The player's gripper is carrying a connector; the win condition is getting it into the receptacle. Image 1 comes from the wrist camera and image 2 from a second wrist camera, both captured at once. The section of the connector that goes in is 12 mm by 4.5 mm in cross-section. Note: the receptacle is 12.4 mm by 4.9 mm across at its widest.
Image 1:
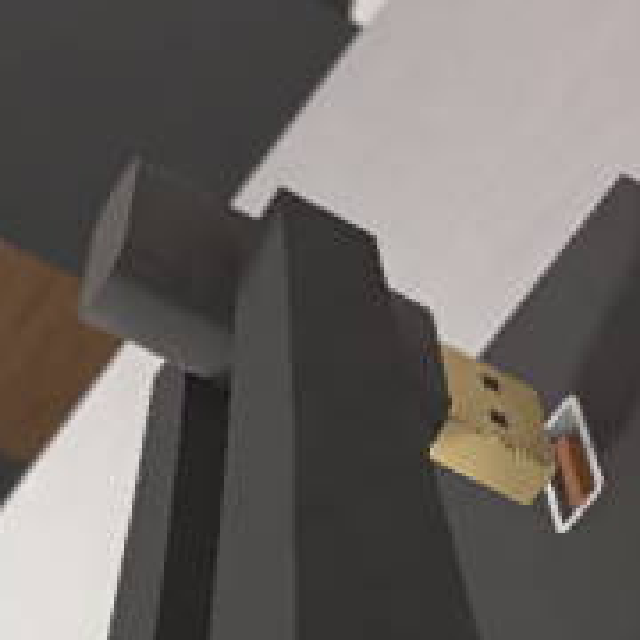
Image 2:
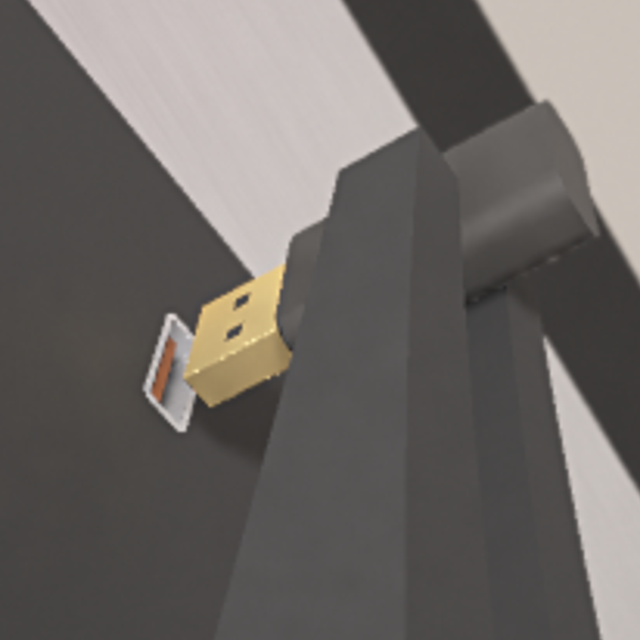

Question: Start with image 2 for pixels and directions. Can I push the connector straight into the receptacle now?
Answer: Yes. It's lined up and straight, so guide it straight in.
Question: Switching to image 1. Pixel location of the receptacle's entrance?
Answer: [567, 462]
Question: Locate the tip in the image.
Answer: [533, 446]
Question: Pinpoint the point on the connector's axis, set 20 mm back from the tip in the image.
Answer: [338, 348]
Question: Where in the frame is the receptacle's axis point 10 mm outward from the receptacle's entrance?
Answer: [473, 414]
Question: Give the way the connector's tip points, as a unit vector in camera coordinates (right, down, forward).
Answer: [0.86, 0.44, 0.25]
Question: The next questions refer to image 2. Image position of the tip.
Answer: [205, 356]
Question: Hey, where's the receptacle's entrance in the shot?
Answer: [176, 370]
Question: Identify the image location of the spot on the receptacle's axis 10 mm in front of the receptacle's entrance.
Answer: [257, 328]
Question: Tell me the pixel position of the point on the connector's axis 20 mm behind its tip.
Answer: [372, 268]
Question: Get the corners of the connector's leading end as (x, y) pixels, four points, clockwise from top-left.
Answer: [201, 306], [227, 336], [209, 410], [181, 378]
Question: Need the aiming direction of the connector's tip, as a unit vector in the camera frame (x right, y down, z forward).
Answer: [-0.85, 0.46, 0.25]
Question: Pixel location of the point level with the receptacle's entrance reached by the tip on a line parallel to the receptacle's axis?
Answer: [175, 371]
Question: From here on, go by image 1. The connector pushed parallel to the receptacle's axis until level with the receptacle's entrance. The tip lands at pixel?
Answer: [567, 463]
